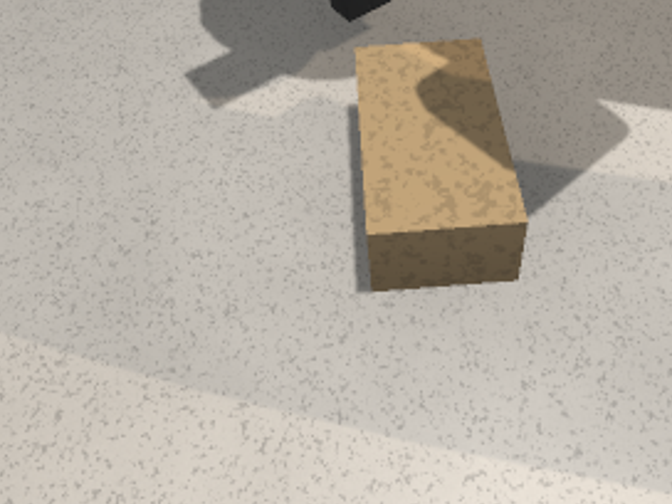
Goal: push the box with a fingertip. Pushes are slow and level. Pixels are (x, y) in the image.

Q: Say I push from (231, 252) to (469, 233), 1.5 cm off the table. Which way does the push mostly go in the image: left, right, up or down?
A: right

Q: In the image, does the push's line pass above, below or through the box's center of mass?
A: Below it

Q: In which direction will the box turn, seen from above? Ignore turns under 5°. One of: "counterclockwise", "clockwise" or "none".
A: counterclockwise
